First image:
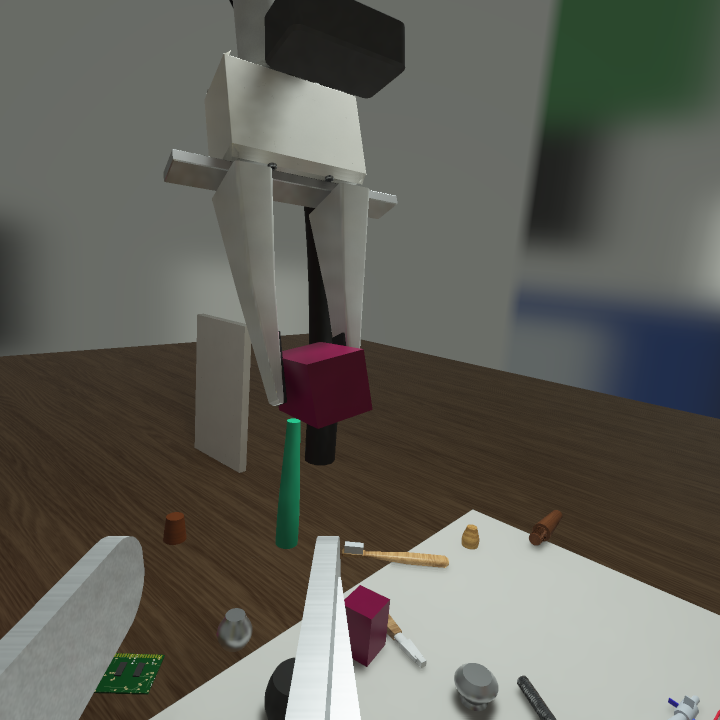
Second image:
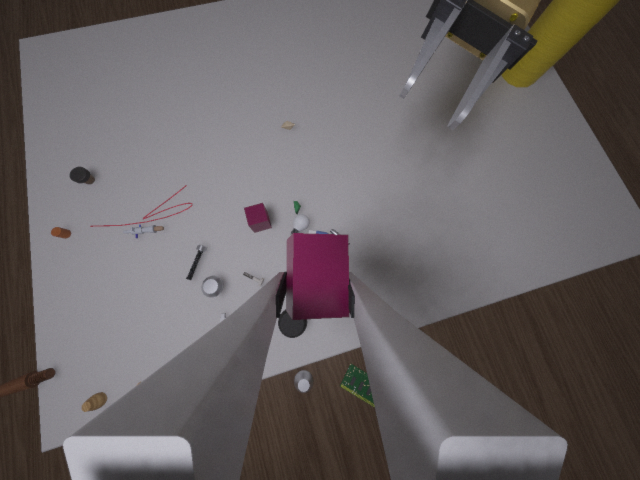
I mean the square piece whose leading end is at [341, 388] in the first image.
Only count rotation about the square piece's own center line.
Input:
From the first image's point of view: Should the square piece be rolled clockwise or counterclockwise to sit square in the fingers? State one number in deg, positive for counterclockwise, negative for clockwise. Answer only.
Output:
-13

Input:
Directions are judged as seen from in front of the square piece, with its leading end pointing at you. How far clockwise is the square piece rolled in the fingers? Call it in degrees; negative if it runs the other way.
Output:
-13

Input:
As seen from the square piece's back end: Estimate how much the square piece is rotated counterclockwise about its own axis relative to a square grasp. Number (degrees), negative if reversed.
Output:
-13
